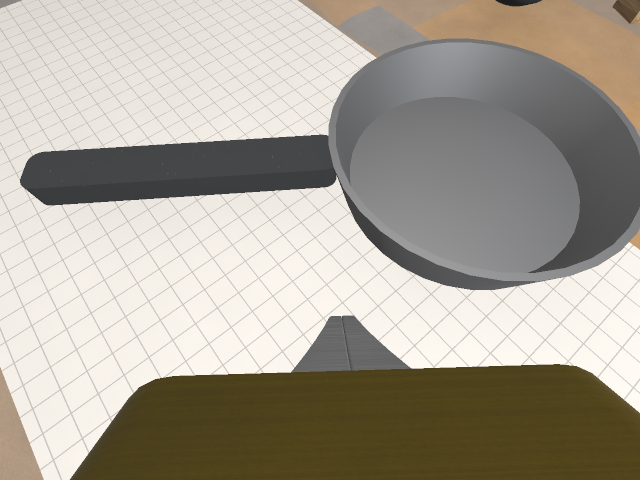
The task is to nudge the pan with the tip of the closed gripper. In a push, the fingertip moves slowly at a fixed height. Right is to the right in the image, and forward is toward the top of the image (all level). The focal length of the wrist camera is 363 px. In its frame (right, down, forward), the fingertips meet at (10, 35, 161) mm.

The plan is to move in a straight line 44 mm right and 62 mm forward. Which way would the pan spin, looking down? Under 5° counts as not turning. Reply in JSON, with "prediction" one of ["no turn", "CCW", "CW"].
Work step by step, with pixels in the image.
The push goes from (341, 319) to (422, 201).
In the image, it goes mostly up.
The center of mass is at (443, 168). Projected to the push's height, it's at (440, 173).
The push's line passes through the center of mass.
Pushing up, through the center of mass, slides it with almost no turn.
Answer: {"prediction": "no turn"}
